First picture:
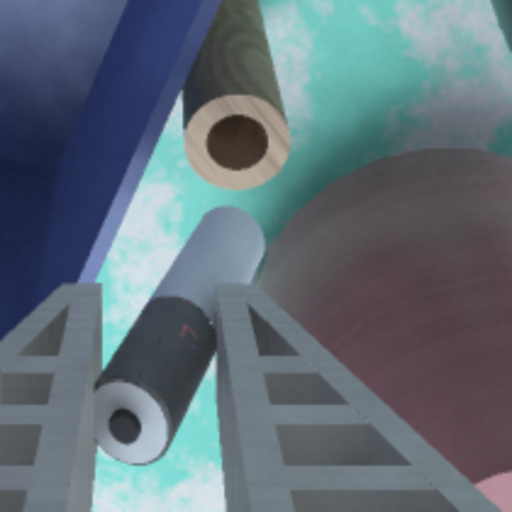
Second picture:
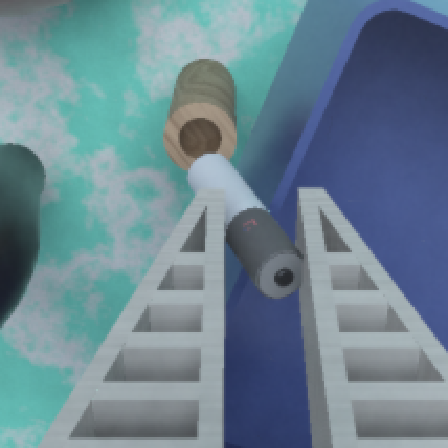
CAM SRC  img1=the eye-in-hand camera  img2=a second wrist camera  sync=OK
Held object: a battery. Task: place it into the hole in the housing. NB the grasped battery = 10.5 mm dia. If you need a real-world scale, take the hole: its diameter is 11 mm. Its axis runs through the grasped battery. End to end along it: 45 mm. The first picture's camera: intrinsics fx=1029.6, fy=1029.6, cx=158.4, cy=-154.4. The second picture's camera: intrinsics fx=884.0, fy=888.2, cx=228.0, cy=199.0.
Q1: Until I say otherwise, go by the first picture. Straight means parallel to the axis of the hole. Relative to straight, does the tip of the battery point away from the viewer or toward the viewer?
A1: away
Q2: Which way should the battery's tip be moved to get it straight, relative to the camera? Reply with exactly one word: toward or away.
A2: toward
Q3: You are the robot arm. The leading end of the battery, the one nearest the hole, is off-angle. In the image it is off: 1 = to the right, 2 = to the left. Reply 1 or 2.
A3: 1
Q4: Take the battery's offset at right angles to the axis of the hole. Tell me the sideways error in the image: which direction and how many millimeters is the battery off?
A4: Left, 2.9 mm
